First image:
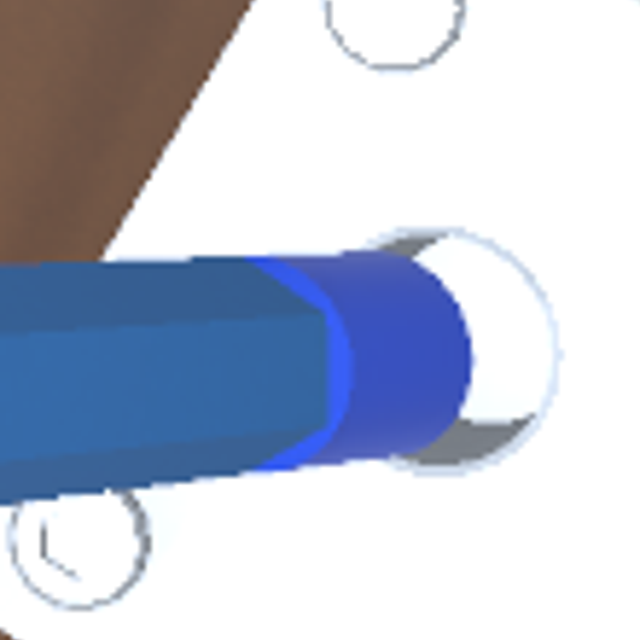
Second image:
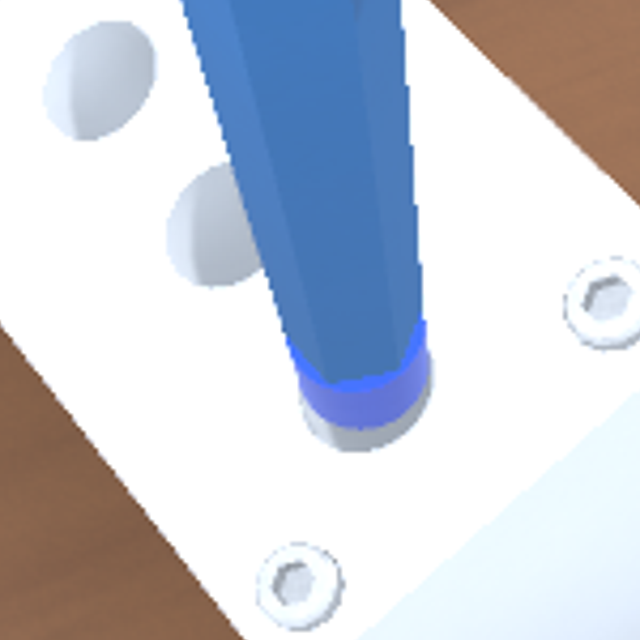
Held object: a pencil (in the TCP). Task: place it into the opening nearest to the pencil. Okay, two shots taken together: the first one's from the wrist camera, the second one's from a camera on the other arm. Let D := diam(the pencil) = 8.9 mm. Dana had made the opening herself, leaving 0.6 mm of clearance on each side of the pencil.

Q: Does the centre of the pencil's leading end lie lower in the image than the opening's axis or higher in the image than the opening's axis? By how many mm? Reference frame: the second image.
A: Lower, 0.7 mm
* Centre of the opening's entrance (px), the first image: [433, 350]
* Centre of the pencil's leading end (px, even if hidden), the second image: [362, 369]
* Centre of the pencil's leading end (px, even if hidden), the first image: [387, 352]
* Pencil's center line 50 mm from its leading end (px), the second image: [318, 134]
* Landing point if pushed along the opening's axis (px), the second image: [383, 386]
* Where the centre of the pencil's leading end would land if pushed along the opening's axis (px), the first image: [394, 350]
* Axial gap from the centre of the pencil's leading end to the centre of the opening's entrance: 3.9 mm
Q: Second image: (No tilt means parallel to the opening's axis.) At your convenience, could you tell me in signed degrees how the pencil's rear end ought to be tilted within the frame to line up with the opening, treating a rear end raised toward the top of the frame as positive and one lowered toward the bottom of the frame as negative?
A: +7.7°
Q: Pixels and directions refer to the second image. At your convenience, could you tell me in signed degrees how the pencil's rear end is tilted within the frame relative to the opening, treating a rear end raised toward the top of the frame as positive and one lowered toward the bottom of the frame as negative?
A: -7.7°
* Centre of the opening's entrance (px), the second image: [362, 382]
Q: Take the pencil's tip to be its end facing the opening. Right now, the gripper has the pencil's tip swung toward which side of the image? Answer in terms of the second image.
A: Left
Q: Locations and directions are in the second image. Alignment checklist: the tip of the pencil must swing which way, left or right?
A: right
